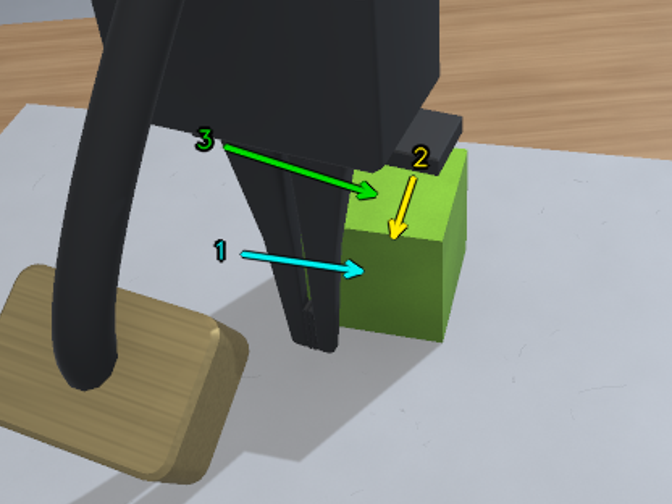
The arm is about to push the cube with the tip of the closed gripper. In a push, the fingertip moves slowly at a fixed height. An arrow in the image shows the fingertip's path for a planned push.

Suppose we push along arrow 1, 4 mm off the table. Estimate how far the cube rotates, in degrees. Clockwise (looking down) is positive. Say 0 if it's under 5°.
0
